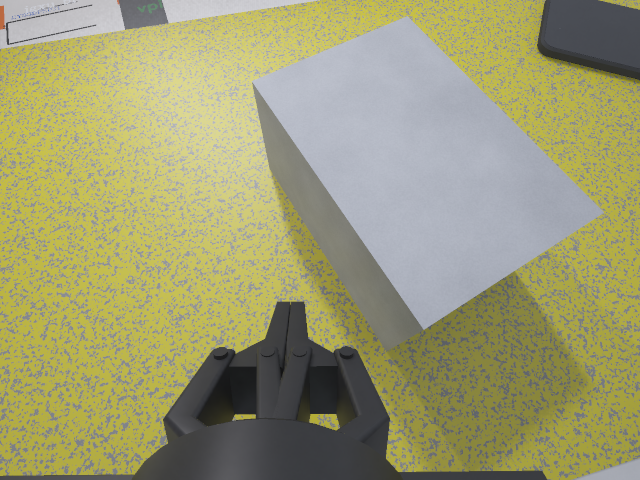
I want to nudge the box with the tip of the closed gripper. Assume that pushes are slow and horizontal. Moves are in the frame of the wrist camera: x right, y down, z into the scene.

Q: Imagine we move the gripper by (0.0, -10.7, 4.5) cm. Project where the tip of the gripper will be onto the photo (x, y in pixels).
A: (297, 108)

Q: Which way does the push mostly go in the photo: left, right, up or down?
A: up

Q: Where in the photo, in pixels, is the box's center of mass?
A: (396, 185)

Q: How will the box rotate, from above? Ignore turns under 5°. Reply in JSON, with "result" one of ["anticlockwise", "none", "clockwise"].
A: {"result": "clockwise"}

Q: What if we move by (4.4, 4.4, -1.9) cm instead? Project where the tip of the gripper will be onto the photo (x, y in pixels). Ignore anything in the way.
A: (405, 452)

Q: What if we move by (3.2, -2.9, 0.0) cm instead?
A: (367, 252)
